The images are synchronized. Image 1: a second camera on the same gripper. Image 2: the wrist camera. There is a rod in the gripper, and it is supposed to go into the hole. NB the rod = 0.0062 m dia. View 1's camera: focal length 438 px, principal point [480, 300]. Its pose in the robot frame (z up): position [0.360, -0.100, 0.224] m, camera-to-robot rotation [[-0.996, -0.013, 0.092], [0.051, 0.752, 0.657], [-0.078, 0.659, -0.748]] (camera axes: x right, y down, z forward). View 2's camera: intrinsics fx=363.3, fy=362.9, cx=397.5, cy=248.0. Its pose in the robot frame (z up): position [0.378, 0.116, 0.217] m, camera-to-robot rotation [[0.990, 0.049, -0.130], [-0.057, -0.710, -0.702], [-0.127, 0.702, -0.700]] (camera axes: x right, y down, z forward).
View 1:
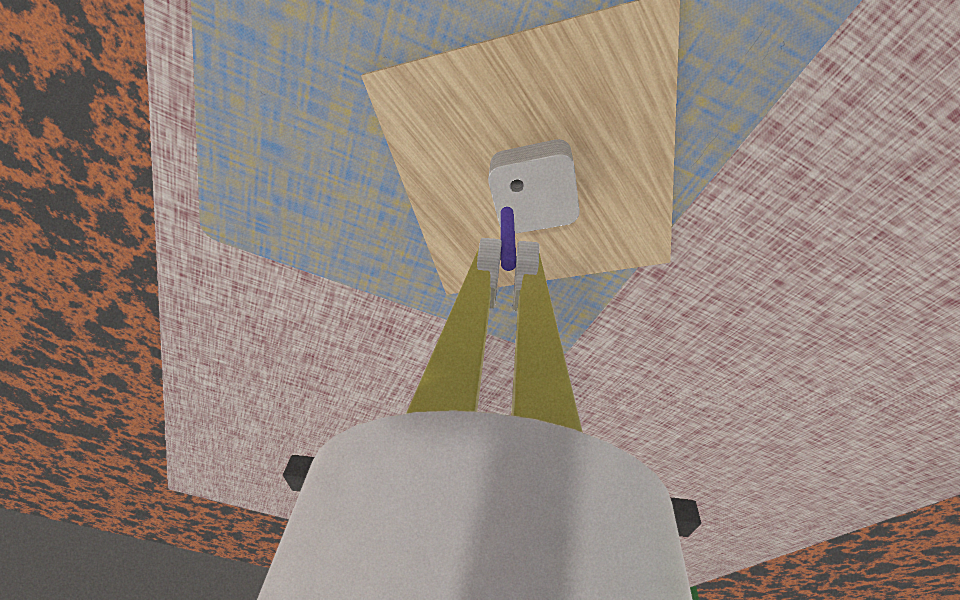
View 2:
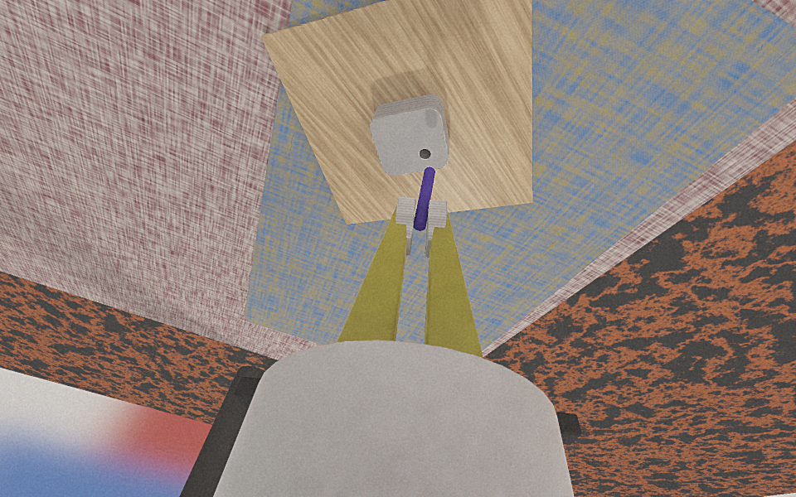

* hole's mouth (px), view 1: [517, 186]
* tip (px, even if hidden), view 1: [506, 212]
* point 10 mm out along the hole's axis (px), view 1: [516, 195]
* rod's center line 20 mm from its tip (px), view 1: [507, 233]
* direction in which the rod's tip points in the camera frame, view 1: [0.03, -0.62, 0.79]
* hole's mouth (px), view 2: [424, 154]
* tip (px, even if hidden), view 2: [429, 170]
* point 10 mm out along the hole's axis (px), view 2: [423, 163]
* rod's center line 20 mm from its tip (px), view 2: [425, 193]
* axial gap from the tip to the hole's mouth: 21.4 mm
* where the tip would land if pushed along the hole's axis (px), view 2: [432, 151]
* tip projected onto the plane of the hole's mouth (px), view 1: [508, 190]
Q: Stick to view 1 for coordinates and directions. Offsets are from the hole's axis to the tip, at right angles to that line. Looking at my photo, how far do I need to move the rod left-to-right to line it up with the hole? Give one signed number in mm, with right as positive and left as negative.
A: +4.3 mm
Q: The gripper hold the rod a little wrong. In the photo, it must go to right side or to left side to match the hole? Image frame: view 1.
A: Right side
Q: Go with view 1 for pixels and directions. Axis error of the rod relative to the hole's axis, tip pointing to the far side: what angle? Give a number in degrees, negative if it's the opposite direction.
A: 3
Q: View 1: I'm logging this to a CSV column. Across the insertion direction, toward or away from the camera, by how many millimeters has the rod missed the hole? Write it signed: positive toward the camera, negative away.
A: -2.4
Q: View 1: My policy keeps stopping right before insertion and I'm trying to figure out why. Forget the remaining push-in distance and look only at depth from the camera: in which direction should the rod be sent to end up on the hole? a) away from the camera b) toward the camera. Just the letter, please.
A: b
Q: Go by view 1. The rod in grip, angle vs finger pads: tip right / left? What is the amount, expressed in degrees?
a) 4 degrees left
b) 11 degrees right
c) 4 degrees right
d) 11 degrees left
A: a
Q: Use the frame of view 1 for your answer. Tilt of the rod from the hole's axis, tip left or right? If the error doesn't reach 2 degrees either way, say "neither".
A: left
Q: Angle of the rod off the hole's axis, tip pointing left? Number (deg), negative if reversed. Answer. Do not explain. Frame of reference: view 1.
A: 3
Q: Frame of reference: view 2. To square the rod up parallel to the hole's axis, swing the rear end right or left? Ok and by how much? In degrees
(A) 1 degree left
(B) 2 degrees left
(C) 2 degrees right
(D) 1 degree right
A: C
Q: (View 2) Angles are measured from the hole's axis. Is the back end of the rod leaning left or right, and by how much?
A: Left, 2°
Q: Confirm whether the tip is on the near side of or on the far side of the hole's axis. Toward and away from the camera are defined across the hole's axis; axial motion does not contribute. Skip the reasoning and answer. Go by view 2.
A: near side
